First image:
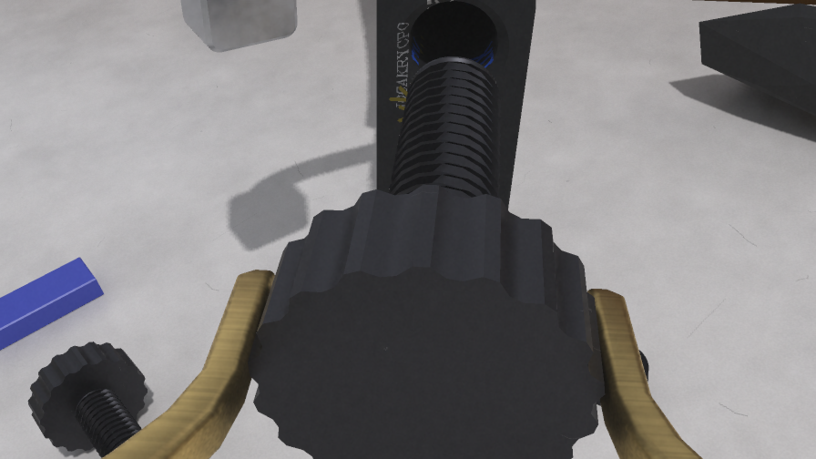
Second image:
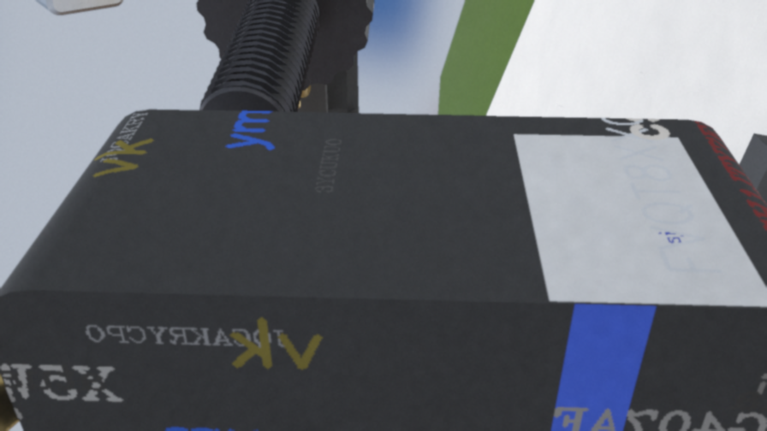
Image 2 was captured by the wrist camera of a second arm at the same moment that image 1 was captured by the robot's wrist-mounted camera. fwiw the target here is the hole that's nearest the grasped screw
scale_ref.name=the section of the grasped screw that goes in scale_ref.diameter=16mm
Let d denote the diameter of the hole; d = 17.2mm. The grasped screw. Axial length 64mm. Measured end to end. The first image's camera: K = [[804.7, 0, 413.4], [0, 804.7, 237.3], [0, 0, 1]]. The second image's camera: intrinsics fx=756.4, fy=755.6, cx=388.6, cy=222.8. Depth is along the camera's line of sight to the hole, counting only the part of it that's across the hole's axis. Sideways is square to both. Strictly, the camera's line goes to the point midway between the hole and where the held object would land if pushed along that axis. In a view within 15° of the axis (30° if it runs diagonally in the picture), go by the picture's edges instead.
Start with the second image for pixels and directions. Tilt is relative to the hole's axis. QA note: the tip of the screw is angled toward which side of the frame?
Right
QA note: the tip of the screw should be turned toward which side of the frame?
Left
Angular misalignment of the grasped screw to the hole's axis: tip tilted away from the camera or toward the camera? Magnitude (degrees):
Away, 2.2°
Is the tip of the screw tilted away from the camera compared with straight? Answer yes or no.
yes
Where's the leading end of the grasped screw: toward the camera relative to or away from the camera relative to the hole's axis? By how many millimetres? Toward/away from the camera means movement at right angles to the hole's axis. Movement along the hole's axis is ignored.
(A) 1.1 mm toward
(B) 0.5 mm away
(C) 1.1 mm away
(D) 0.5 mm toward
C
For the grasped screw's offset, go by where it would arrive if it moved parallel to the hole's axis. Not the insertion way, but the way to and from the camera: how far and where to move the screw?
1.1 mm closer to the camera
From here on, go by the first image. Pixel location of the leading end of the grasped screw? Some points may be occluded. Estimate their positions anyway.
[453, 96]
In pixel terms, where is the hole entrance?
[453, 48]
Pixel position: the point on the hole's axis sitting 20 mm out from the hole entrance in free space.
[452, 103]
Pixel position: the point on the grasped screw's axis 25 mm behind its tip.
[444, 185]
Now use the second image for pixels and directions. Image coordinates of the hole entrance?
[231, 204]
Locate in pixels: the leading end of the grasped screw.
[243, 130]
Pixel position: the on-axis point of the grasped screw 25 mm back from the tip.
[266, 64]
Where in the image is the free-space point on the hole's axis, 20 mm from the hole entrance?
[256, 136]
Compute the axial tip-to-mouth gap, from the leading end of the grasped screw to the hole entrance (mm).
22.0 mm
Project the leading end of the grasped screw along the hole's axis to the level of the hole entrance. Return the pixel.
[212, 203]
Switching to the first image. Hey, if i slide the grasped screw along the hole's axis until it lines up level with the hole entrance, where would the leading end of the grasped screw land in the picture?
[454, 35]
